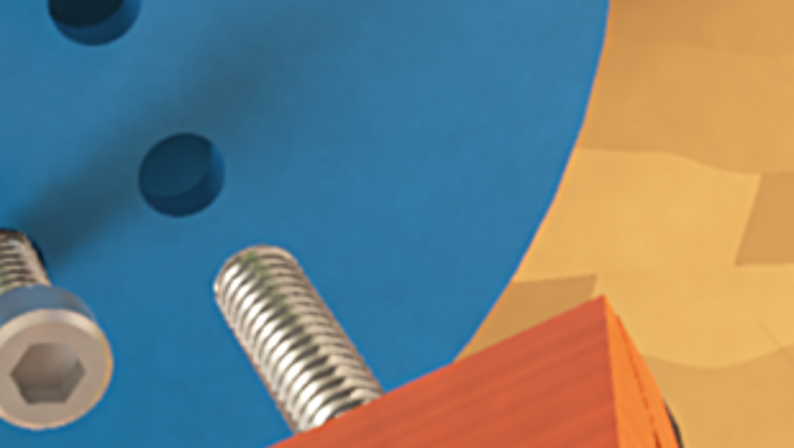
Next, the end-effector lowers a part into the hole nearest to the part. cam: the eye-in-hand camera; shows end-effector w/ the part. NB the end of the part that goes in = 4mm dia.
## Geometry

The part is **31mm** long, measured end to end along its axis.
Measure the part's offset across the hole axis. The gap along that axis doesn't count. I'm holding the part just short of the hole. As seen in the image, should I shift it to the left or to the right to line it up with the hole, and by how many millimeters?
To the right, 1 mm

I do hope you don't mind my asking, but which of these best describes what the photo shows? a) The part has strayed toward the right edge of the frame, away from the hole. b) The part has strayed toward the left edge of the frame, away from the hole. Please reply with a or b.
b

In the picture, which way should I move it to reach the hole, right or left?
right

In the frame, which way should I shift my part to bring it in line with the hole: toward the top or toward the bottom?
bottom

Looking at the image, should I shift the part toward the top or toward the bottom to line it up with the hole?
Shift it toward the bottom of the image.
